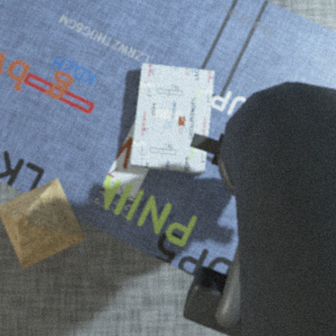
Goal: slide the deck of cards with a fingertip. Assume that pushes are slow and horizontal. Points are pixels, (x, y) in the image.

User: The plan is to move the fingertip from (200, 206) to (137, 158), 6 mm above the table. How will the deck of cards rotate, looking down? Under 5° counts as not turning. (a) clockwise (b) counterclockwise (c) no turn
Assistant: a
